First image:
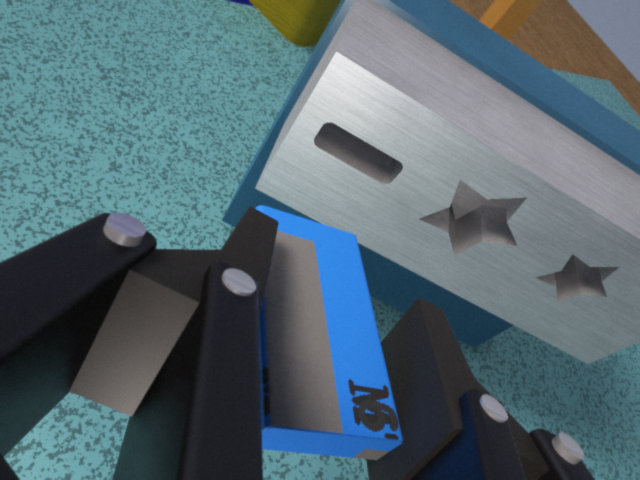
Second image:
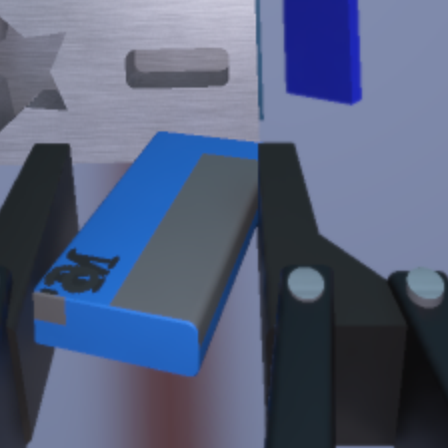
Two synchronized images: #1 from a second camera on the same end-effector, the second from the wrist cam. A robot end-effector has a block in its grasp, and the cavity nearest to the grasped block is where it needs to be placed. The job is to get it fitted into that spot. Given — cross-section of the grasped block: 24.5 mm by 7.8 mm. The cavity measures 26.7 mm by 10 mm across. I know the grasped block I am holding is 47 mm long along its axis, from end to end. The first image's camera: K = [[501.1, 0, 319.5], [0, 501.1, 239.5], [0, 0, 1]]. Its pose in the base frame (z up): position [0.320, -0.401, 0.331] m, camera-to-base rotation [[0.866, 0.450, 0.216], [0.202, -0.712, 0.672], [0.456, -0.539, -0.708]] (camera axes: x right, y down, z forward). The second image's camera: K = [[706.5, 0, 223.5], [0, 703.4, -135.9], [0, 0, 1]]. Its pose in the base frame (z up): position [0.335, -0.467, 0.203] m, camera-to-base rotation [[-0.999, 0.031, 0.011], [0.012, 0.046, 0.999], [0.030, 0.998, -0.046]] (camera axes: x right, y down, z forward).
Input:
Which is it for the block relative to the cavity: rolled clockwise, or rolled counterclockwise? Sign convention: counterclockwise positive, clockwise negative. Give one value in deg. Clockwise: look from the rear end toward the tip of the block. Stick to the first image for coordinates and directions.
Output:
-1

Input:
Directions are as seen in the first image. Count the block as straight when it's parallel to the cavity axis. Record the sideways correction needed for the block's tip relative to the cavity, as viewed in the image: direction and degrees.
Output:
Right, 18°

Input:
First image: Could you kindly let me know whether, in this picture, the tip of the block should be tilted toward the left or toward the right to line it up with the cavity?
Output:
The tip should be tilted toward the right.

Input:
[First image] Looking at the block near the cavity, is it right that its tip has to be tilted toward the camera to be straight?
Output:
Yes

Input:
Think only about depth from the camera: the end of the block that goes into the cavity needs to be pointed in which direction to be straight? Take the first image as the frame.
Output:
Toward the camera

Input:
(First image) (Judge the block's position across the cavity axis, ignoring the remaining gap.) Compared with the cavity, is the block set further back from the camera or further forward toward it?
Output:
Further forward

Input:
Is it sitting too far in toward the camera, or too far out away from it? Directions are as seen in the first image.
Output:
Too far in toward the camera
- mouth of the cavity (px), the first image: (358, 154)
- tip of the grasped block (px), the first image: (302, 231)
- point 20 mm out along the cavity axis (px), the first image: (346, 199)
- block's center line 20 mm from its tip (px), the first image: (311, 305)
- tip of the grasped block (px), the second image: (214, 155)
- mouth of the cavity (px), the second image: (177, 68)
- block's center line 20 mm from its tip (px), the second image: (179, 215)
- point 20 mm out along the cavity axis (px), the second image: (170, 89)
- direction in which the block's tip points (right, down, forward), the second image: [0.28, -0.11, 0.95]
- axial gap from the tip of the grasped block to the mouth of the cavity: 43.9 mm
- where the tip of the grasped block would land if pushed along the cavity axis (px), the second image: (218, 92)
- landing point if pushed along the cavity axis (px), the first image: (338, 120)
